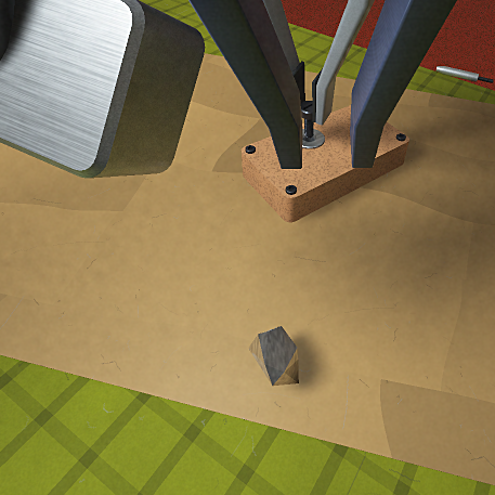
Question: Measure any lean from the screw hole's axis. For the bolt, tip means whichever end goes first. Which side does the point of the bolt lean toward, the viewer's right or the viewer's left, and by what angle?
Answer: The viewer's right, 3°
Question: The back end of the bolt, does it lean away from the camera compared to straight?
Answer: No
